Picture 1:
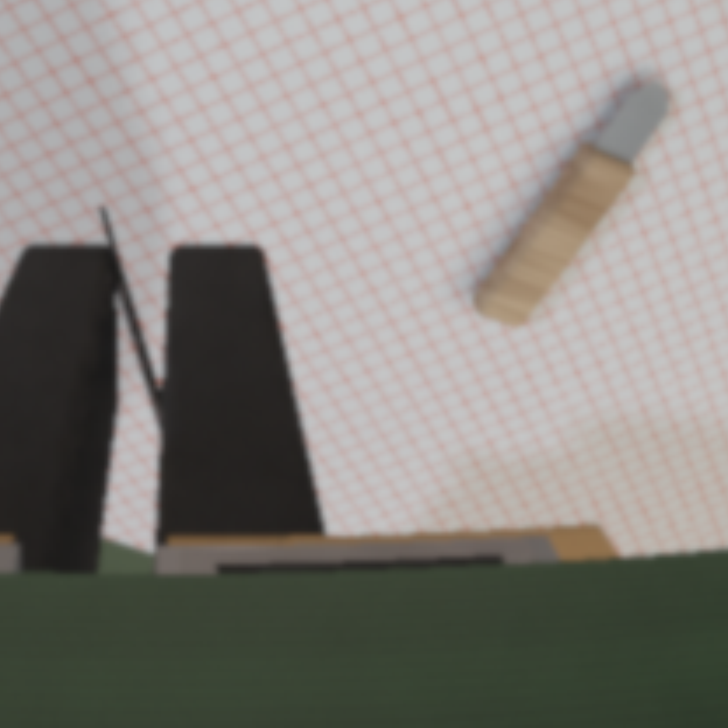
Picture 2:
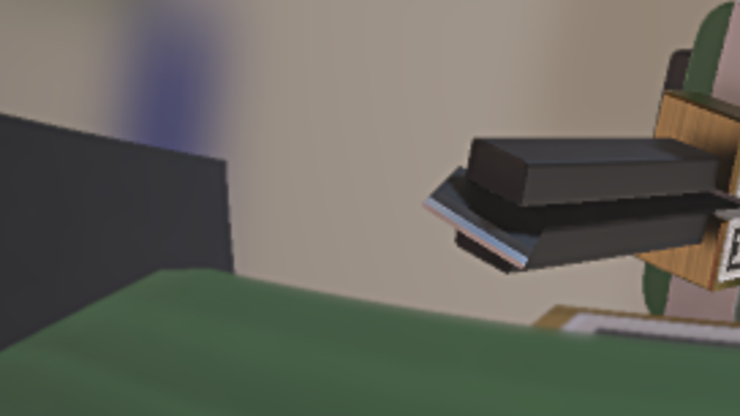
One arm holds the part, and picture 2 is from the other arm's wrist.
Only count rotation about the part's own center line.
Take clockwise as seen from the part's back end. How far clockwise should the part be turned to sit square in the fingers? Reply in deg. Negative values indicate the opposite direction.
16.4

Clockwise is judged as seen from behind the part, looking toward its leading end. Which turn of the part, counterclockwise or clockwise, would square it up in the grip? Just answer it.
Clockwise

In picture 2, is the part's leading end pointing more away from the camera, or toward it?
Toward

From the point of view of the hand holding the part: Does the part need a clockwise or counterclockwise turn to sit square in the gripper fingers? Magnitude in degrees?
Clockwise, 16.4°

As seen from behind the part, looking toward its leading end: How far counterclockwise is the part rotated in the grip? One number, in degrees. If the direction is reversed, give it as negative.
16.4
